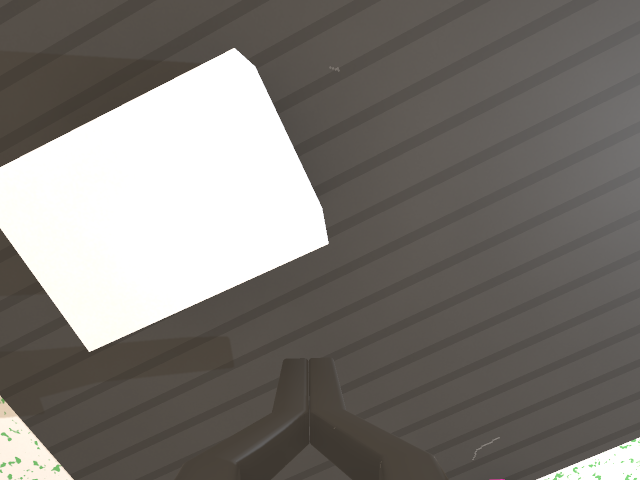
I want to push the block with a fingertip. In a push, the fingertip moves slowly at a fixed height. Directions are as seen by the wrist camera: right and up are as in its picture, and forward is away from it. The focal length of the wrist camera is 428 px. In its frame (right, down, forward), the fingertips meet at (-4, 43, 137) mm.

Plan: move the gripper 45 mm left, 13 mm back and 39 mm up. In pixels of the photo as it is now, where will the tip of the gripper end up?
(150, 254)

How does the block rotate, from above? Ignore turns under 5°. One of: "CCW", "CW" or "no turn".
CW

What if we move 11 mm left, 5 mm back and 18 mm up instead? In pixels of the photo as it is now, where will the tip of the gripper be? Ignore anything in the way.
(271, 320)

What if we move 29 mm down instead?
(308, 464)

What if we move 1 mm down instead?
(308, 378)

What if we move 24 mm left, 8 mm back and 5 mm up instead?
(229, 367)

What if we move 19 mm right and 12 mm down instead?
(368, 410)

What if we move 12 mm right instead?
(345, 374)
